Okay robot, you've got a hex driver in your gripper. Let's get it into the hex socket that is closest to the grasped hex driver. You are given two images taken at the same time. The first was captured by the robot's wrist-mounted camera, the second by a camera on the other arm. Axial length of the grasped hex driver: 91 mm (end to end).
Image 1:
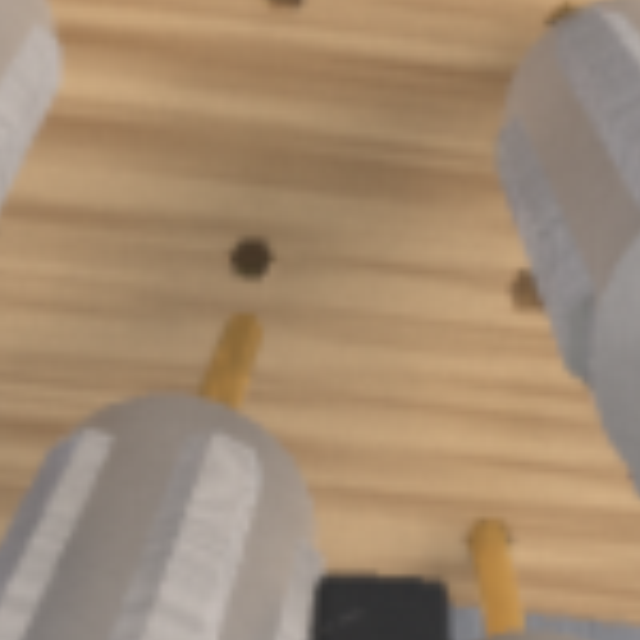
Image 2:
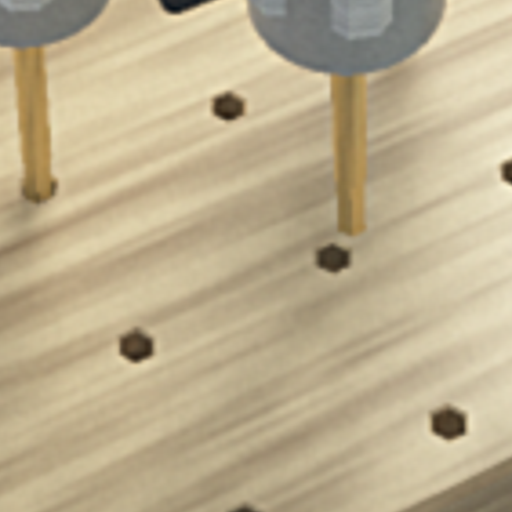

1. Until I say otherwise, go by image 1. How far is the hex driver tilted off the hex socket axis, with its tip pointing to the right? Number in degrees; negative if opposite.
+5.2
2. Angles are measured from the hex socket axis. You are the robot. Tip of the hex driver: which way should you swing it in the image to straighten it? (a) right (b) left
b
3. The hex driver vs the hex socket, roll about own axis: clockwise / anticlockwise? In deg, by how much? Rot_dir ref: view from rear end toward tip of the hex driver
Can't tell exactly from this view: probably between 6.0° clockwise and 25.0° anticlockwise. A closer look or another angle would help.
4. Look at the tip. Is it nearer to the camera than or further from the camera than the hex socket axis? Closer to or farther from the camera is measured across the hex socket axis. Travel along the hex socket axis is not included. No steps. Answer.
Further
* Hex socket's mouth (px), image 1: (251, 259)
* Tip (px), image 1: (243, 329)
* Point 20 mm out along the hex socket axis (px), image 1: (246, 333)
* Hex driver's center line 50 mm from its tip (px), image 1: (154, 582)
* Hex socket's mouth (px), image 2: (332, 256)
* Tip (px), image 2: (351, 225)
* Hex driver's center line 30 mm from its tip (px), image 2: (347, 64)
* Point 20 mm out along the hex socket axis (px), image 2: (343, 151)
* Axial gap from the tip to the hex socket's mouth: 10.2 mm
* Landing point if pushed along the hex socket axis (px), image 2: (346, 277)
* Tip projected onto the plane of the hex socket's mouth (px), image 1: (246, 292)
